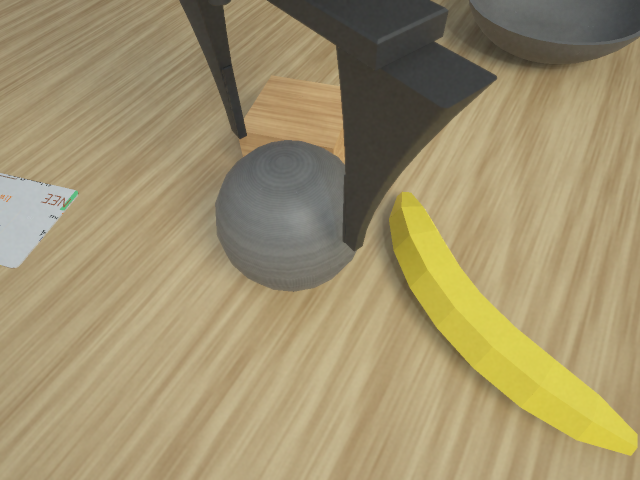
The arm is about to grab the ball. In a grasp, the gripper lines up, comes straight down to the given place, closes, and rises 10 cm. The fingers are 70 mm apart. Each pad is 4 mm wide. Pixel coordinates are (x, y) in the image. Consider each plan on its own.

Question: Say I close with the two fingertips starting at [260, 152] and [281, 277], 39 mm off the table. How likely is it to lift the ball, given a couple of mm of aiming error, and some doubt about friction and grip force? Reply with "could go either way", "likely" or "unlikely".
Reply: likely

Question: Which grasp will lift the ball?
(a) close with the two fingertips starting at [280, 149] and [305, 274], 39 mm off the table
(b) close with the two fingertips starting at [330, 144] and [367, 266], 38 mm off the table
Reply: (a)

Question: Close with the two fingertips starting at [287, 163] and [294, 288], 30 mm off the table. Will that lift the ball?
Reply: Yes.
